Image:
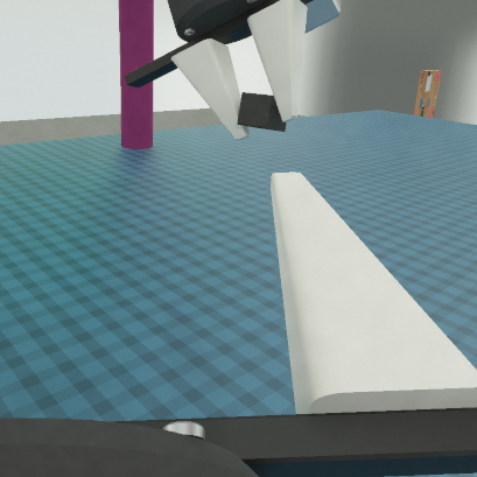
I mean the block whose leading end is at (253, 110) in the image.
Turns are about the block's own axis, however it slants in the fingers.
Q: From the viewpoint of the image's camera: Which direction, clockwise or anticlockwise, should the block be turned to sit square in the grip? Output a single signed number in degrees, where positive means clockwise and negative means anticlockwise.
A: -27.6

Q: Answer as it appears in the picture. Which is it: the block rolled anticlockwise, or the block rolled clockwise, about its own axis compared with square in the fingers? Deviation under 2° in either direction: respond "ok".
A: Clockwise

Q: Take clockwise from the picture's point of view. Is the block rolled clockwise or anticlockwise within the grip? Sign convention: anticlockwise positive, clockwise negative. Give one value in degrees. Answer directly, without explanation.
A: -27.6

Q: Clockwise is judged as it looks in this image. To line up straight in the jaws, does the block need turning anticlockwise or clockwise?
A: Anticlockwise
